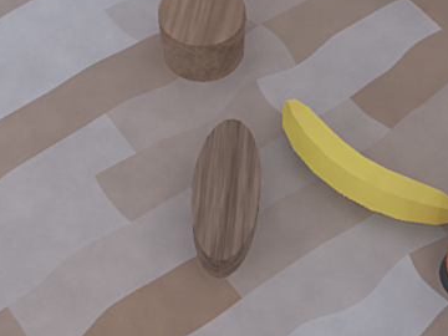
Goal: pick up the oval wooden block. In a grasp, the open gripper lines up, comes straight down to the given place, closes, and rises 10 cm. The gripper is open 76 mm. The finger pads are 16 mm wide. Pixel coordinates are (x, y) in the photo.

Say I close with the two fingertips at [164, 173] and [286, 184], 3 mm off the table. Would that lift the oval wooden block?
Yes.
